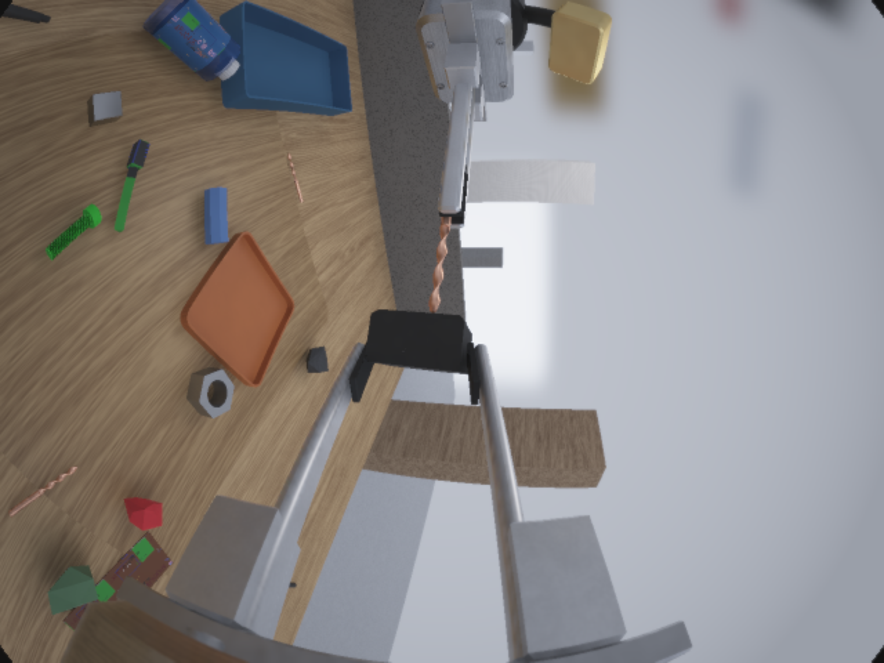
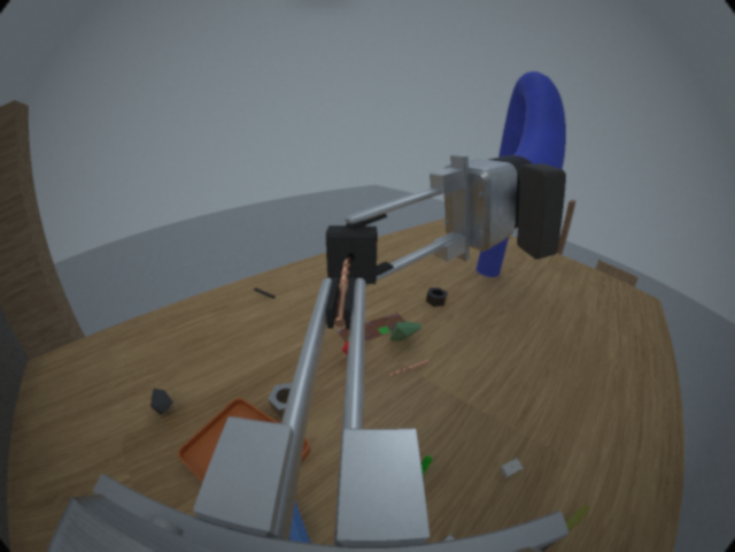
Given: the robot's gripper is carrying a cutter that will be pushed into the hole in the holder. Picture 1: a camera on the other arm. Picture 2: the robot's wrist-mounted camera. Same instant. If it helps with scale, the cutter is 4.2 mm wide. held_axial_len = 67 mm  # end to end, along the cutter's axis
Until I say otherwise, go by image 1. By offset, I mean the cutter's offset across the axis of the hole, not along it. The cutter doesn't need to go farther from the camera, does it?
No, it doesn't.
